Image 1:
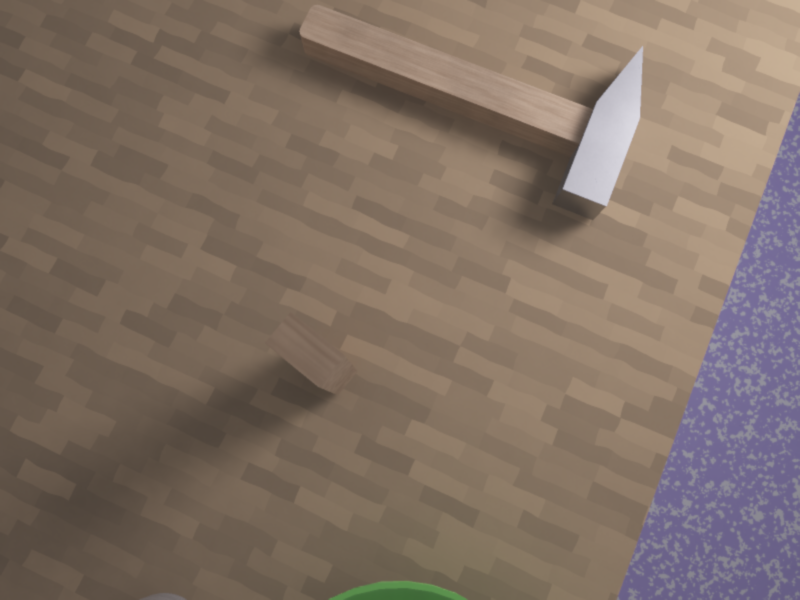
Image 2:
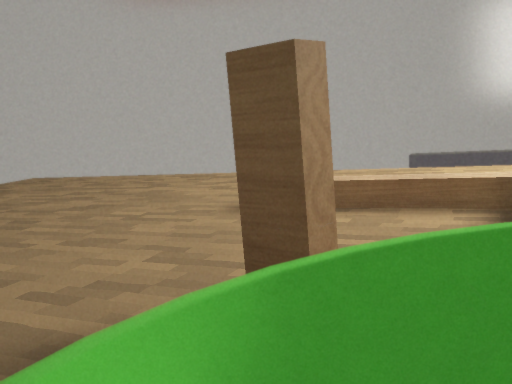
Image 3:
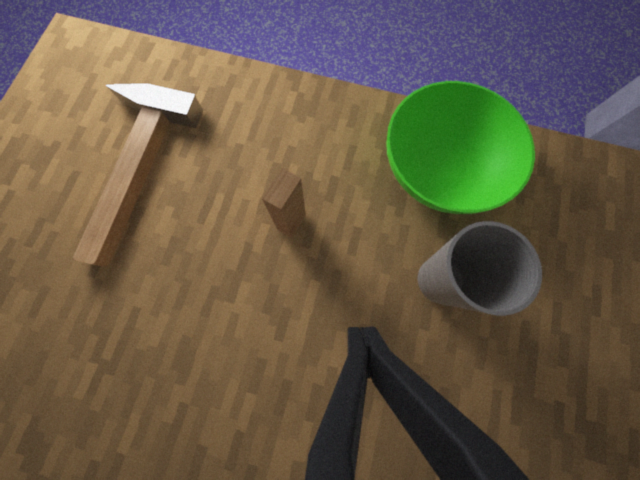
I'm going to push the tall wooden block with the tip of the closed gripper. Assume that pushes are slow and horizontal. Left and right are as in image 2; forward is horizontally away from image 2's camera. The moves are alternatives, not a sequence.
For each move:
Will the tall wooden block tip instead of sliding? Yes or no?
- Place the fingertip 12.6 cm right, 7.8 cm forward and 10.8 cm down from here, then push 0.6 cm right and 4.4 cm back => Yes
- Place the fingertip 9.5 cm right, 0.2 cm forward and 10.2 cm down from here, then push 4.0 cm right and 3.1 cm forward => Yes
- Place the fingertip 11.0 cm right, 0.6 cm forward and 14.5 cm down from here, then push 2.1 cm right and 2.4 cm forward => Yes
